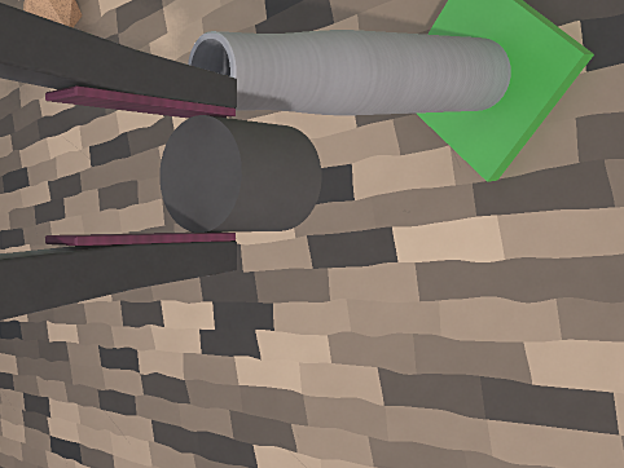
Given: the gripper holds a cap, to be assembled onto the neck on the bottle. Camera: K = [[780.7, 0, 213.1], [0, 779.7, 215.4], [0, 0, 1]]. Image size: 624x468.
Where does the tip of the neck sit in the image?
(209, 71)

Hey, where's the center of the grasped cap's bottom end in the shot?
(279, 178)

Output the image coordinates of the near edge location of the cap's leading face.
(322, 180)

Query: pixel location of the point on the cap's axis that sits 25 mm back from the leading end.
(201, 174)

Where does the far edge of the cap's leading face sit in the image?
(241, 176)

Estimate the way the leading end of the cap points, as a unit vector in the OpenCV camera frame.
[0.71, 0.00, 0.71]

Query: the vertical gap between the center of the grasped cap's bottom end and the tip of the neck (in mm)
6.5 mm

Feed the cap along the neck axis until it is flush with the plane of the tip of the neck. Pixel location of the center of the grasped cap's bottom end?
(300, 176)

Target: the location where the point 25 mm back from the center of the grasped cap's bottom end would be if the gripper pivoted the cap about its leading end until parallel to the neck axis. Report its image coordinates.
(192, 187)

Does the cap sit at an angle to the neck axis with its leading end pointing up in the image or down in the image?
down

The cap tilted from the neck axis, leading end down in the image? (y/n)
yes

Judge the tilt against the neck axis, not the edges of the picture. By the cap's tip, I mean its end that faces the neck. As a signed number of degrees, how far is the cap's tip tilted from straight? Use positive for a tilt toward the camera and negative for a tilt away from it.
-7°

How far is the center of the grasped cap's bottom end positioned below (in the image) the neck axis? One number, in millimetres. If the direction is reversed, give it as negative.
26.7

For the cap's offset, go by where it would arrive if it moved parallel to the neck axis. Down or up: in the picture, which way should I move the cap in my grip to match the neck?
up

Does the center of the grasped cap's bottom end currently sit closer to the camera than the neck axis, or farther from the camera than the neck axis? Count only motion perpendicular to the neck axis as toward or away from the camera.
closer

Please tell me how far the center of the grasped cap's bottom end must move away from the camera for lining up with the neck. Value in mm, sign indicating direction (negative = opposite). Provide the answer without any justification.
33.1
